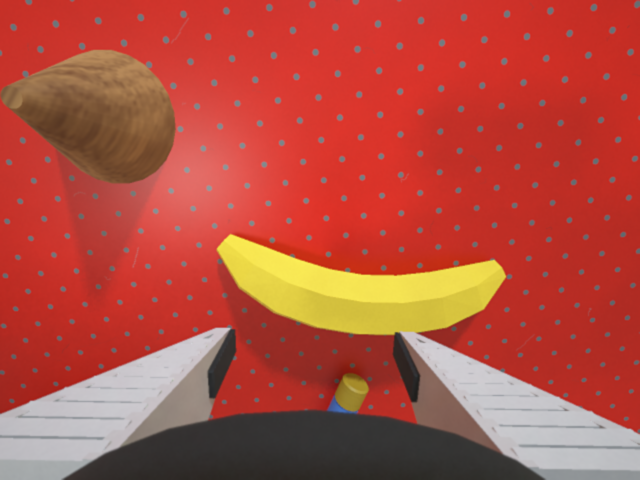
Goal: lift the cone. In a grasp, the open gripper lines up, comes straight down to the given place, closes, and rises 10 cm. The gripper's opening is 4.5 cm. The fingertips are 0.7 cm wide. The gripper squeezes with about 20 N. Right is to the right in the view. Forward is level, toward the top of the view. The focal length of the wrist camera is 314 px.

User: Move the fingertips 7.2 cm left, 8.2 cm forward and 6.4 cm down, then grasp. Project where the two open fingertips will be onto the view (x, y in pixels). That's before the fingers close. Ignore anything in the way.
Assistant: (93, 85) and (199, 88)

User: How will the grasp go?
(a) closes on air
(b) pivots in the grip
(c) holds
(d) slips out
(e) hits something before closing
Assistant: e

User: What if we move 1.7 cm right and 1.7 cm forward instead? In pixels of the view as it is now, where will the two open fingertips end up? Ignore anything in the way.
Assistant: (295, 285) and (458, 289)

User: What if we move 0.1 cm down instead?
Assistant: (236, 338) and (392, 341)

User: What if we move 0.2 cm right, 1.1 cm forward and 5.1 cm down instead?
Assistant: (268, 253) and (371, 256)

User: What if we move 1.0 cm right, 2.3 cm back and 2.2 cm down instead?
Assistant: (281, 363) and (402, 366)

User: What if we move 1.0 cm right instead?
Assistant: (271, 339) and (428, 343)

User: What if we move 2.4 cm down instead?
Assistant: (253, 304) and (377, 306)

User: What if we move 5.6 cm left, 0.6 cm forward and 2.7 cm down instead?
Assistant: (101, 285) and (225, 288)
